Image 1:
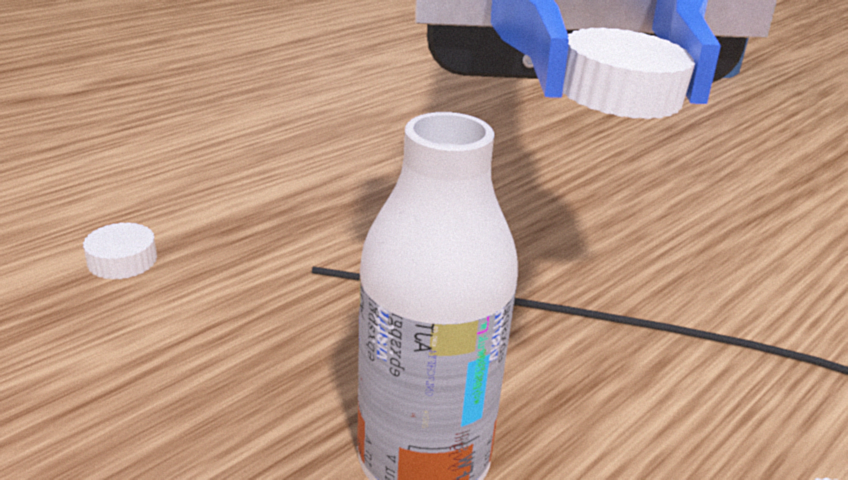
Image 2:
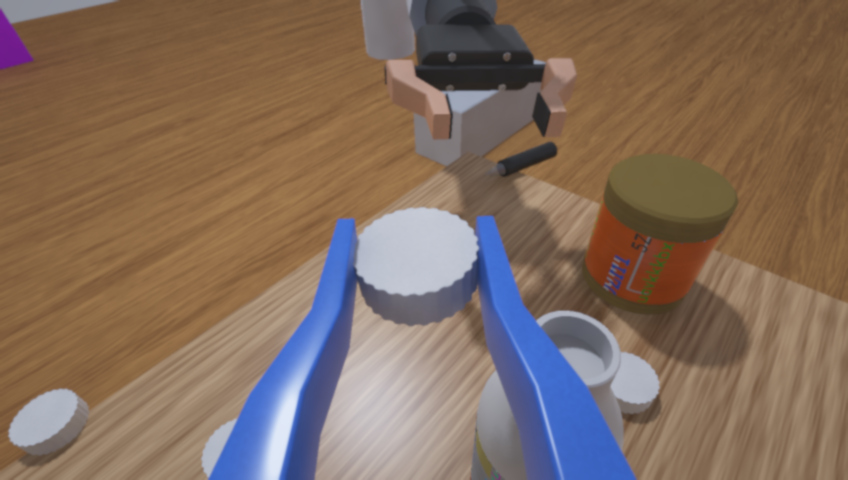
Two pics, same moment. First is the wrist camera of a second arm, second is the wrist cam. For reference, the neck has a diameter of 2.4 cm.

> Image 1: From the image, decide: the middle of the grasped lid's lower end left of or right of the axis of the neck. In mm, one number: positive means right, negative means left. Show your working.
Lower end at (618, 92), neck at (449, 129)
Gap along the axis ≈ 17.7 mm
Pushed straight on, it lands at (606, 157)
Its miss has a component of 158.7 px right
Scale that way ≈ 3.84 px/mm
Offset = 158.7 / 3.84 = 41.3 mm
Answer: 41.3
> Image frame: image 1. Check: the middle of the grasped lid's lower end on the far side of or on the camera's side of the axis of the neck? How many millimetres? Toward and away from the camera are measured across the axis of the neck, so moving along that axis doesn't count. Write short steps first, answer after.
Image 1: lower end at (618, 92), neck at (449, 129)
Image 2: lower end at (418, 277), neck at (573, 345)
Let g be the gap along the axis, d the offset away from image 1's camera, and s the offset to the right in image 1
s ≈ 41.4 mm
In image 1 it looks 11.9 mm out along the axis: 0.91 g + 0.41 d - 0.04 s = 11.9
In image 2 it looks 1.5 mm out along the axis: 0.6 g - 0.73 d - 0.33 s = 1.5
Solving: g = 17.7 mm, d = -6.2 mm
Answer: Camera's side, 6.2 mm
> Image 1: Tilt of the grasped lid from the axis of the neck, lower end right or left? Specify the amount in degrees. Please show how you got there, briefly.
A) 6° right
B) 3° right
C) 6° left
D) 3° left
Lower end at (618, 92)
10 mm back along its center line: (628, 53)
If it were straight, that would be at (626, 52)
The difference has a component of 2.2 px right
At about 4.29 px/mm, that's 2.2 / 4.29 = 0.5 mm
Its top leans asin(0.5 / 10) = 3° that way, so its lower end points left
Answer: D
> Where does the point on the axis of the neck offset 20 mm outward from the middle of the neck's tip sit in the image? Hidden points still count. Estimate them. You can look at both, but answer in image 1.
(455, 57)
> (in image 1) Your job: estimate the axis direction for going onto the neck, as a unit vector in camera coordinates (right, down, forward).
[-0.05, 0.84, 0.53]
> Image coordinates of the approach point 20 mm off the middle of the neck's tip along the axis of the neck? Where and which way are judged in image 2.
(591, 296)
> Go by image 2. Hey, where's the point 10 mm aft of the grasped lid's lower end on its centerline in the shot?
(415, 249)
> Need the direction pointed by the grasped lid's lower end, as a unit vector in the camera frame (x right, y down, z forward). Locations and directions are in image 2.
[0.08, 0.74, 0.67]
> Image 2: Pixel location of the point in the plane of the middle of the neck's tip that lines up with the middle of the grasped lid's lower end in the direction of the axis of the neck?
(421, 320)
